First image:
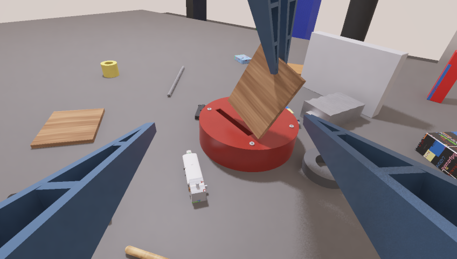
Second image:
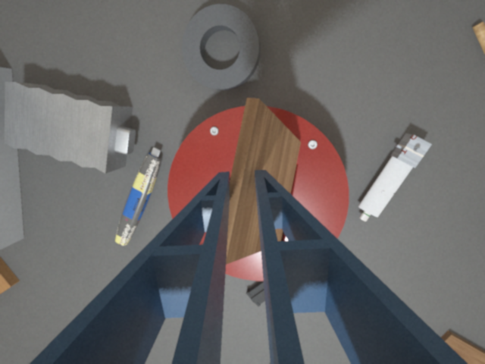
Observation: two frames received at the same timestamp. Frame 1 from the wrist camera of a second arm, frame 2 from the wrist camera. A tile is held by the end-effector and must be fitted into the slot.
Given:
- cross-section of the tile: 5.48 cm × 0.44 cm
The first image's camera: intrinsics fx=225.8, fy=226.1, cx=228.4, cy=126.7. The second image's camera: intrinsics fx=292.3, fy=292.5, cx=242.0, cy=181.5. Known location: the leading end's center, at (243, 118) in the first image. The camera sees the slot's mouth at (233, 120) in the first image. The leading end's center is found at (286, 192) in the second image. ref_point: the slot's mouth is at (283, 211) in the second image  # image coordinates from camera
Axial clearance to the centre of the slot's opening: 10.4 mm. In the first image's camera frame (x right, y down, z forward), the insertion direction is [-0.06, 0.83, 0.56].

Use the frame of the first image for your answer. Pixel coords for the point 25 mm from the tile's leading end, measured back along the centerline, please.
(256, 98)
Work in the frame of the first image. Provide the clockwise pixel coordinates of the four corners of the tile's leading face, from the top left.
(227, 100), (230, 100), (261, 138), (258, 139)
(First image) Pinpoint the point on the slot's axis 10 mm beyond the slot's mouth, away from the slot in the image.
(233, 112)
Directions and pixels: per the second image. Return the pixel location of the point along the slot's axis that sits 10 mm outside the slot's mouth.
(283, 217)
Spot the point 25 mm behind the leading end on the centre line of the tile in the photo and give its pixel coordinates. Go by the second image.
(272, 188)
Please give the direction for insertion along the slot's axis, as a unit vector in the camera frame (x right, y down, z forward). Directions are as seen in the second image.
[0.15, -0.24, 0.96]
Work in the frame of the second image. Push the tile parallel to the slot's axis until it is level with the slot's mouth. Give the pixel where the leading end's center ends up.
(286, 187)
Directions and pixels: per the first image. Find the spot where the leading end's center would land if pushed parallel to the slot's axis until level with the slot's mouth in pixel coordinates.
(242, 127)
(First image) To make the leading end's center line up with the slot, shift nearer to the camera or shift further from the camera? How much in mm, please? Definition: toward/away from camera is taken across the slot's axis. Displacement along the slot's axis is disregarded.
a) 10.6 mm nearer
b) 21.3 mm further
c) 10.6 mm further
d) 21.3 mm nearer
c
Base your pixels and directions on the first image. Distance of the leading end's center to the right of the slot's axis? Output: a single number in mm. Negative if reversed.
10.0
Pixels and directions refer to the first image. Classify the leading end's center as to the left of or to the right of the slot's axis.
Right
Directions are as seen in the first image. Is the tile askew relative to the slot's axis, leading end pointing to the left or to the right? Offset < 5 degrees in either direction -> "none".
Left
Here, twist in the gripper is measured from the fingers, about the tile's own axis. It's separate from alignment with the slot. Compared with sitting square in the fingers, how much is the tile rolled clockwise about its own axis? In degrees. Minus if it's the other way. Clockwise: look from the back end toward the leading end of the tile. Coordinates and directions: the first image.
16
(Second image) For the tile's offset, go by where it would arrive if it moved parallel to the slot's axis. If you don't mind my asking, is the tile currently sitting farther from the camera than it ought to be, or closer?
closer
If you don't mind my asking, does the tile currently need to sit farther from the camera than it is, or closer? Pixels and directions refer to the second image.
farther
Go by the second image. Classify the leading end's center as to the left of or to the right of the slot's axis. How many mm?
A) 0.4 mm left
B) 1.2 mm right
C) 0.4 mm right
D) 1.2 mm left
B
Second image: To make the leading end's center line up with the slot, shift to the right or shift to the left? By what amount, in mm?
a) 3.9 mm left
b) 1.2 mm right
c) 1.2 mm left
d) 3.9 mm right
c
